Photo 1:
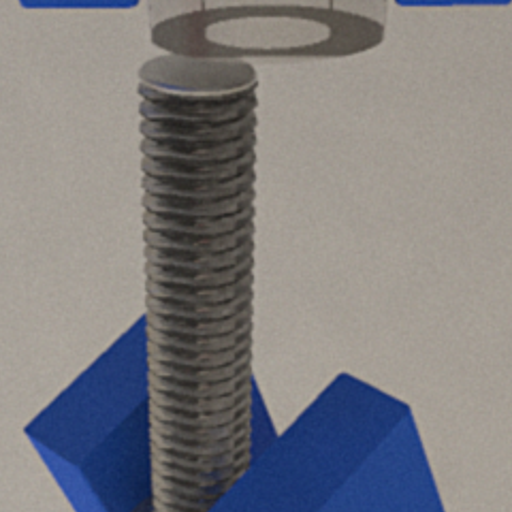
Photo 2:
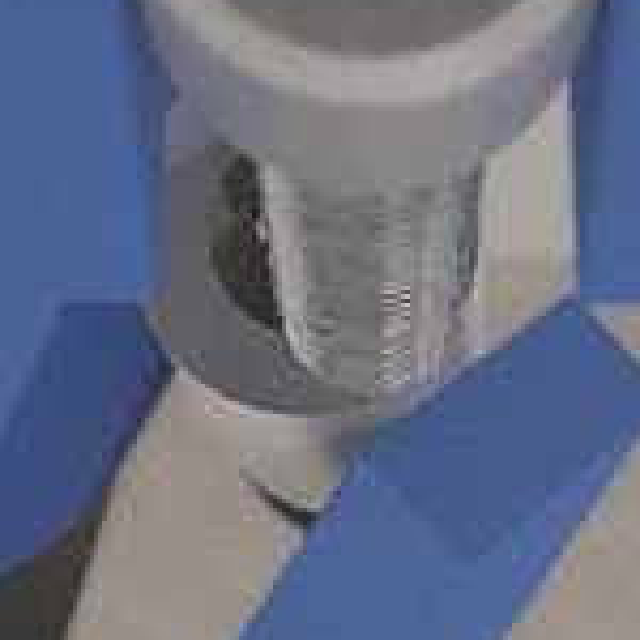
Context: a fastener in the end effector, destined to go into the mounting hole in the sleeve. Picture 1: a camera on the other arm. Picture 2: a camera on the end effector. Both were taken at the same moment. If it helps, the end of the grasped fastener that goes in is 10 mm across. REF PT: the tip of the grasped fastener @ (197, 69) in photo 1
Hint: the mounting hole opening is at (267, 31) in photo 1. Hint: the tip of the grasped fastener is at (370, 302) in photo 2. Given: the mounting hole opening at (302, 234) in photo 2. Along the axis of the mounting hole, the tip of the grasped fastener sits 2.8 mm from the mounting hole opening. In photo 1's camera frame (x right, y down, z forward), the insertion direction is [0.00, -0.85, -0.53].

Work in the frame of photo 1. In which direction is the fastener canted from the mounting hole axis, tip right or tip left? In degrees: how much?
Right, 2.2°
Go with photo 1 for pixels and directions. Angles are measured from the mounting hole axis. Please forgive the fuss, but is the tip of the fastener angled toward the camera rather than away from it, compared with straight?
Yes
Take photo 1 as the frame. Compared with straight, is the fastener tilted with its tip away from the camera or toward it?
It's tilted with its tip toward the camera.
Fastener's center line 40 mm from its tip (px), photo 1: (200, 472)
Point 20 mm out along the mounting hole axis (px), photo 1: (270, 264)
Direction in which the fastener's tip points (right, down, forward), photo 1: [0.04, -0.82, -0.57]
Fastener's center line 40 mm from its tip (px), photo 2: (368, 28)
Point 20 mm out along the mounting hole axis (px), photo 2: (263, 113)
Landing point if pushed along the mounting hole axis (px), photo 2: (373, 315)
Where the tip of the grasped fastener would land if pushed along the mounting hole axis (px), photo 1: (196, 33)
